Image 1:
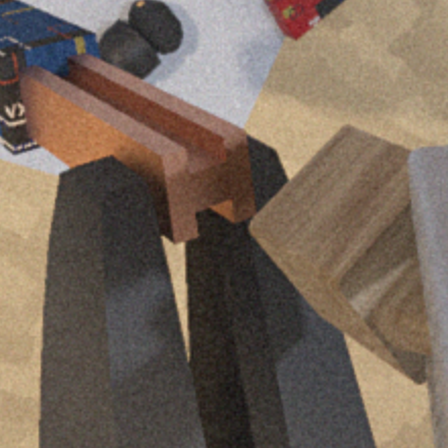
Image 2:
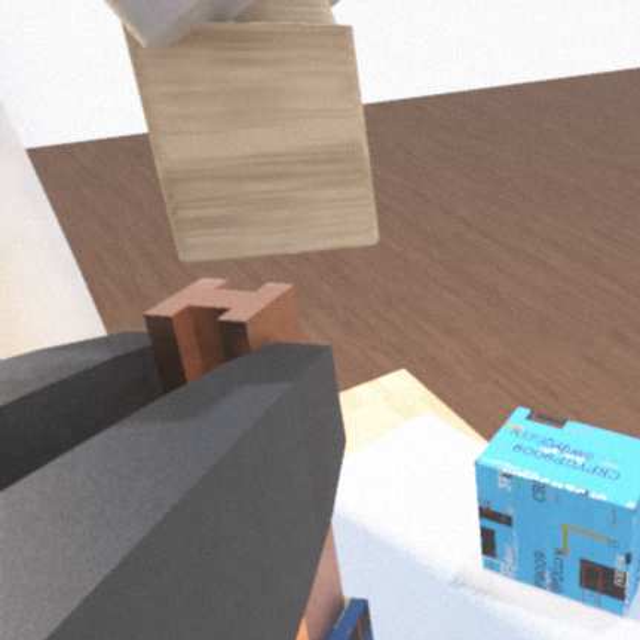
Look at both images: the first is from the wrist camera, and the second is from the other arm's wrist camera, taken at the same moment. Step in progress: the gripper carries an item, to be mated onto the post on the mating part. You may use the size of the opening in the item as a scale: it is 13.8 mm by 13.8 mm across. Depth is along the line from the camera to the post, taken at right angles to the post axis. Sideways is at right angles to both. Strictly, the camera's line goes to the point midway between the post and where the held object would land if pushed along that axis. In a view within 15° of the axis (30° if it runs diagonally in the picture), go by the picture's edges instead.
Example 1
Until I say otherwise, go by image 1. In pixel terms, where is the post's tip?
[210, 186]
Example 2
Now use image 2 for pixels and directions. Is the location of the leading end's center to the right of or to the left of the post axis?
Right
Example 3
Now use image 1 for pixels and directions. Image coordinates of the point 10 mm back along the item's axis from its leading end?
[375, 243]
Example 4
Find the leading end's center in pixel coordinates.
[335, 220]
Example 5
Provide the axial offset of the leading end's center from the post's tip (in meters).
0.0116
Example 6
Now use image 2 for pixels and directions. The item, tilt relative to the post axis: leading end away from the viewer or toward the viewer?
Toward
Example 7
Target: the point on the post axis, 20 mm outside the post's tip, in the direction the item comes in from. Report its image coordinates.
[190, 143]
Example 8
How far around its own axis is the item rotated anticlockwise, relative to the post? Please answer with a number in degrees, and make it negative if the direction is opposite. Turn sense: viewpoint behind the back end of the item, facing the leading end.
29
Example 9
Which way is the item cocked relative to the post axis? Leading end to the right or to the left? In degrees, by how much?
1 degree right
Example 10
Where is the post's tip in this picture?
[222, 298]
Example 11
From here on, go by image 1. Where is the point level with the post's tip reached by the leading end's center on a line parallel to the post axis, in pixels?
[290, 196]
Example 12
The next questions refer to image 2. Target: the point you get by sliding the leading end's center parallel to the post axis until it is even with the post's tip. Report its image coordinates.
[295, 321]
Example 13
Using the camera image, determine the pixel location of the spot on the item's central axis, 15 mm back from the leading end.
[255, 97]
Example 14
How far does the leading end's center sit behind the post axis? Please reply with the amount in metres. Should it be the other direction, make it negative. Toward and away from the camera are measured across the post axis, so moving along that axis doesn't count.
-0.0111
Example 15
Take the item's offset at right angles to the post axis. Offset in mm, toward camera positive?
11.1 mm
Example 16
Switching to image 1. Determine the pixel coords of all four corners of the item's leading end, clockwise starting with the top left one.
[346, 119], [417, 215], [323, 321], [244, 225]
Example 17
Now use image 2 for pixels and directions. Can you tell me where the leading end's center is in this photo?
[280, 231]
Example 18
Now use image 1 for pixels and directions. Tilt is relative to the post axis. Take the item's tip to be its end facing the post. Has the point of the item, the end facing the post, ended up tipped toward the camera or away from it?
Away from it
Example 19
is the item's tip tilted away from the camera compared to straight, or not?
yes
